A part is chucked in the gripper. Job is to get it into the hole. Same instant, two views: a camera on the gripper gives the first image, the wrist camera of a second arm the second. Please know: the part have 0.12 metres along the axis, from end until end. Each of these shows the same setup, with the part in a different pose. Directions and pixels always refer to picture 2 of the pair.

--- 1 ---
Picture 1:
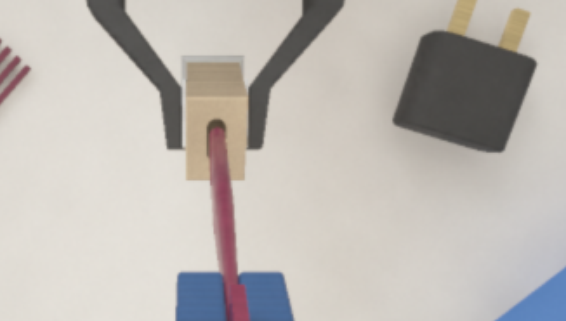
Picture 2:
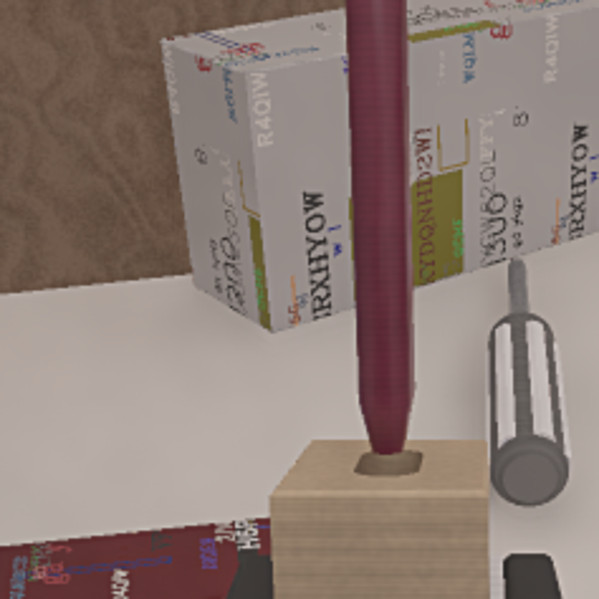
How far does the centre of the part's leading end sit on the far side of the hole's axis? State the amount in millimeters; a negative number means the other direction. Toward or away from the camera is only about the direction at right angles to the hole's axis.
0.0
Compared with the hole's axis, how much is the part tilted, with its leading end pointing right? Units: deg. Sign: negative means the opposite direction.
0
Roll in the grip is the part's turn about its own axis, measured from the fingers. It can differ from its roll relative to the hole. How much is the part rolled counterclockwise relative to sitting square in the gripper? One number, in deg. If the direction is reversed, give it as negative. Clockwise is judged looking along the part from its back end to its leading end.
0
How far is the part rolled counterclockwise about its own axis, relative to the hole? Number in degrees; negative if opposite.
0
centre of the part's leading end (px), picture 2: (389,447)
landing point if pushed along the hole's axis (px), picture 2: (389,462)

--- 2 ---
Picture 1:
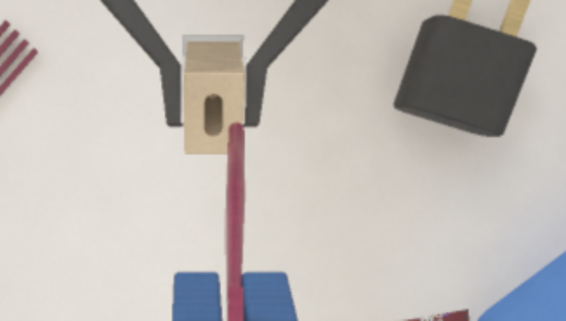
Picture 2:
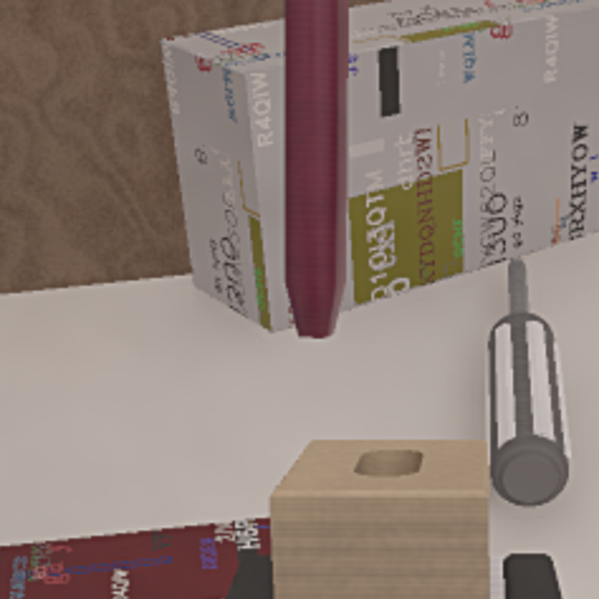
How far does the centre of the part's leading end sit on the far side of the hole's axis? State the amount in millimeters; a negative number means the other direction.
2.8
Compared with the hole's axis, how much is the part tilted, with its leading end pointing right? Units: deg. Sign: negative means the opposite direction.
-3
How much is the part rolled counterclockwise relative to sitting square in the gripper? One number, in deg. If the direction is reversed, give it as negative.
0
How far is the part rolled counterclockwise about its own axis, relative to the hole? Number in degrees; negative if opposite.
0
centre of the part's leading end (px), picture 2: (316,334)
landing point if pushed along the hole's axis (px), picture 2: (321,457)

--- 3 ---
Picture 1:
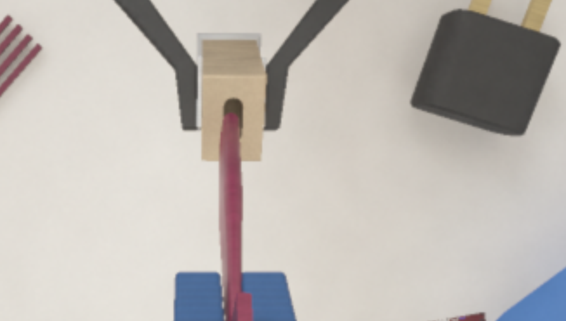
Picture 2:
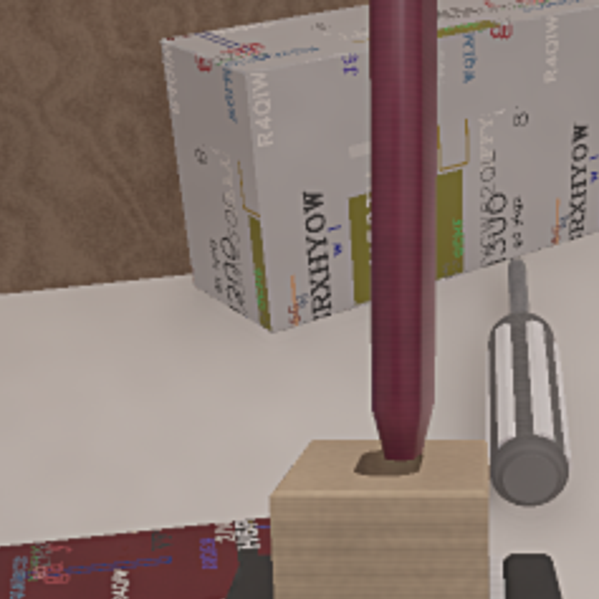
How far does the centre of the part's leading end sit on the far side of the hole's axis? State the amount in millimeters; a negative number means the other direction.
1.5
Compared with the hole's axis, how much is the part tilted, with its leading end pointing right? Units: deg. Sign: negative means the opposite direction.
-1
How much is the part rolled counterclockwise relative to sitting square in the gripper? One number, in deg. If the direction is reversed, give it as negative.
-6
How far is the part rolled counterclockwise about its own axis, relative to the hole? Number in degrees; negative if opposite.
-6
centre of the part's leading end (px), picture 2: (404,455)
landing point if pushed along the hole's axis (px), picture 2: (404,458)

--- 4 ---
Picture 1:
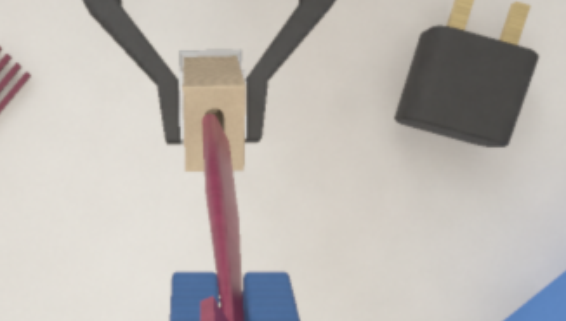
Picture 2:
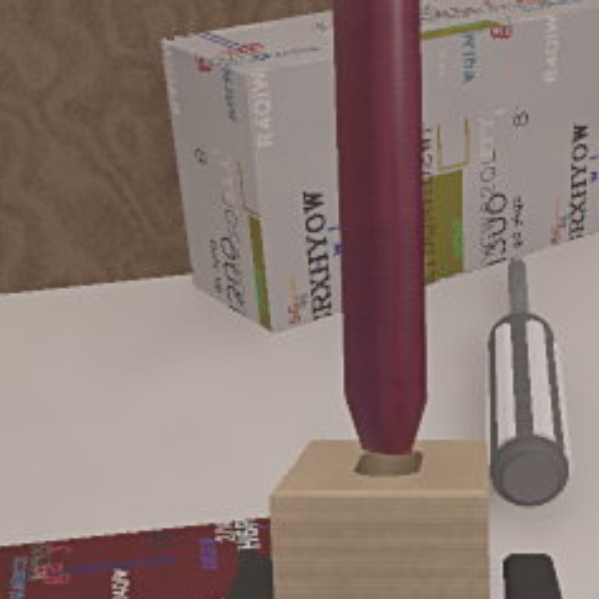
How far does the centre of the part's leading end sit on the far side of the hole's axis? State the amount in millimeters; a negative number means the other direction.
-1.4
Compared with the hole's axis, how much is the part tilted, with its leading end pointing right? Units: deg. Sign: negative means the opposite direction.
0
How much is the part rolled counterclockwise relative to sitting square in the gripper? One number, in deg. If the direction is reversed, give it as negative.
28
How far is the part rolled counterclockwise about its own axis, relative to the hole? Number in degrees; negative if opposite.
26
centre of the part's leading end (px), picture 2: (386,451)
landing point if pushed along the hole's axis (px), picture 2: (386,465)

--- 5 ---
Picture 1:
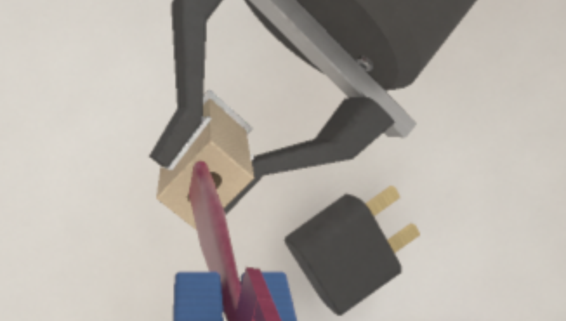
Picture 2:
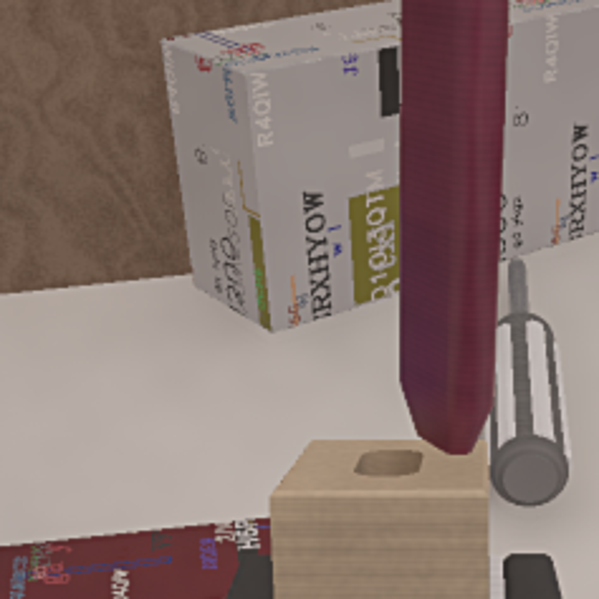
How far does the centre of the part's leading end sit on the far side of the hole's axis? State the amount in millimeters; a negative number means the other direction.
-2.3
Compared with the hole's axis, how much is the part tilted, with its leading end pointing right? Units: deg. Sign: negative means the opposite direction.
-2
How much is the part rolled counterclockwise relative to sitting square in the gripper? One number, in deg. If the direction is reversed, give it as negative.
-10
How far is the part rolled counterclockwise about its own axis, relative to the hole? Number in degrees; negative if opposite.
32
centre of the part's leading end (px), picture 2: (444,442)
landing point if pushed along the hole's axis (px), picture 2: (444,467)

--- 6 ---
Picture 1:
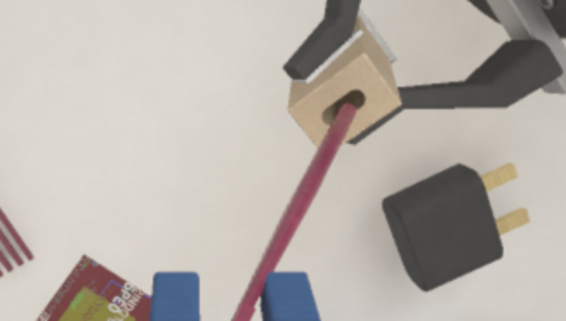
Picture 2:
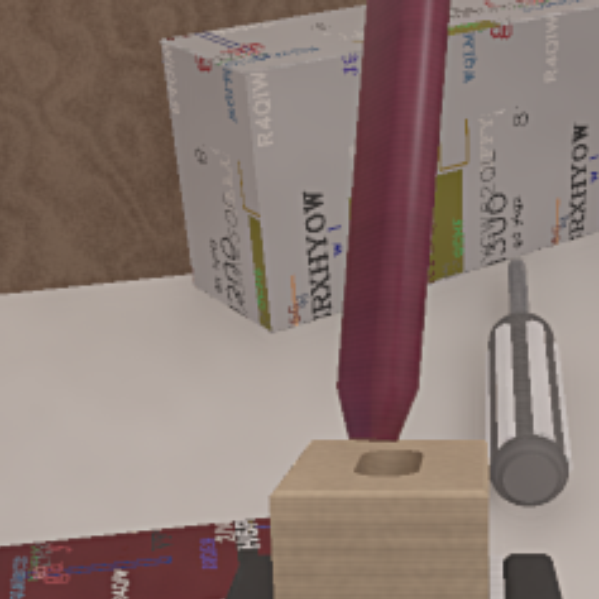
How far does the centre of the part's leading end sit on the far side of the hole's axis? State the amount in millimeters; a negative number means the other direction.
0.6
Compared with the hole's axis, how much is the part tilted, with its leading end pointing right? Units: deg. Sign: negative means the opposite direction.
-6
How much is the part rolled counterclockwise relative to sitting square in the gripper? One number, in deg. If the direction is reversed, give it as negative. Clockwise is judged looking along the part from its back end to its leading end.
-20
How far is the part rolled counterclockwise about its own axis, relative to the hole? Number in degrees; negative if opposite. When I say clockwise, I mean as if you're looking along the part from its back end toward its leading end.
27
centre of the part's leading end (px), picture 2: (372,440)
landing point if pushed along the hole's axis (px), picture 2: (373,461)
